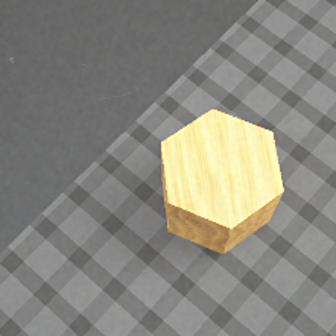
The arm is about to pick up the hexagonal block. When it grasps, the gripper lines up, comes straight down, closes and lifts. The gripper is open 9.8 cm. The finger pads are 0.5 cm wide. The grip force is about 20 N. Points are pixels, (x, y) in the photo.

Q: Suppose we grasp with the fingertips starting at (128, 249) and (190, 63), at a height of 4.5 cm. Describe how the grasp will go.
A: The fingers miss it, and close on air.
